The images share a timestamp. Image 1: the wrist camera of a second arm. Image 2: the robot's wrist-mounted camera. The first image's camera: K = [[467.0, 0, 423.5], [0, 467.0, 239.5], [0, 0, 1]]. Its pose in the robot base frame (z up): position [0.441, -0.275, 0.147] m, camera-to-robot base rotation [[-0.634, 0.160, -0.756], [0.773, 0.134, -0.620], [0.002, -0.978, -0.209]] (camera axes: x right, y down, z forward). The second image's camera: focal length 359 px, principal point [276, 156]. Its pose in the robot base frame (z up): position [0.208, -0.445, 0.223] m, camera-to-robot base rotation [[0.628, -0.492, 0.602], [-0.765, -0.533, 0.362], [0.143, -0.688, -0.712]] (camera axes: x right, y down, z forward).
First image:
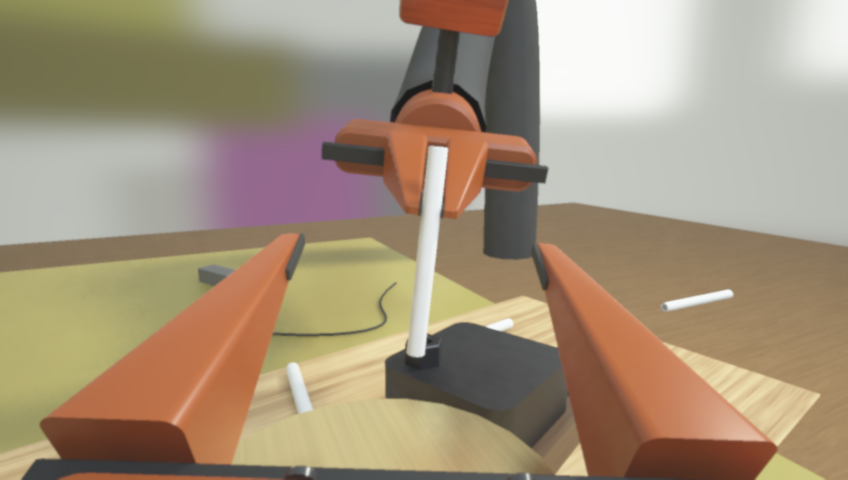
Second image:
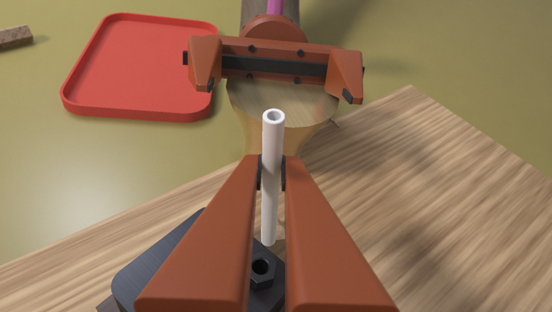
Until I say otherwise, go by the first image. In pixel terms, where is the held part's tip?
[415, 353]
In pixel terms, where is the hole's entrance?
[423, 340]
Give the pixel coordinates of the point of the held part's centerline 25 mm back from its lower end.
[421, 297]
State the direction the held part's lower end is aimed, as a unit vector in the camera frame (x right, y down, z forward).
[-0.11, 0.98, 0.16]
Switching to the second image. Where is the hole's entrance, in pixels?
[260, 266]
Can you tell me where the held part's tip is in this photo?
[268, 239]
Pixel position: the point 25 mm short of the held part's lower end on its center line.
[269, 214]
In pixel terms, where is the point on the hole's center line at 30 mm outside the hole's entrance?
[268, 233]
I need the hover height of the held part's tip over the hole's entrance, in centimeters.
0.1 cm
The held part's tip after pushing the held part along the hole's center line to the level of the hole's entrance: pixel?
[268, 240]
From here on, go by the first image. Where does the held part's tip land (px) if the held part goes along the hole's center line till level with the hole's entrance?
[415, 354]
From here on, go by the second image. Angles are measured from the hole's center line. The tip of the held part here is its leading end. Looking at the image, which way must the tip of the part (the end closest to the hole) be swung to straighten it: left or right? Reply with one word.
left
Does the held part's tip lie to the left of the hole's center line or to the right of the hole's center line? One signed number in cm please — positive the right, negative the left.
0.1
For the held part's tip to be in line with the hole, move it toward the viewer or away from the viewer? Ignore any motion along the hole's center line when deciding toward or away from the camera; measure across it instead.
Toward
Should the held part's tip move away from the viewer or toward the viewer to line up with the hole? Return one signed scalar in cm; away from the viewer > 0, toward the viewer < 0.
-1.5
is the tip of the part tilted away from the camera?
yes
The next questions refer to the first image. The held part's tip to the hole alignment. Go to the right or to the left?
Right
